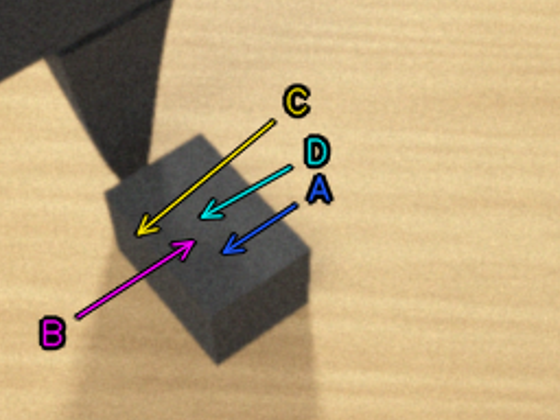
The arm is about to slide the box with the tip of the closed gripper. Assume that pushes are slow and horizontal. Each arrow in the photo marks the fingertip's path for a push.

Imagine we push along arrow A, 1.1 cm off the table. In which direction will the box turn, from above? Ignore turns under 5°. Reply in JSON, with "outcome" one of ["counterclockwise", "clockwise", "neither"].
{"outcome": "neither"}
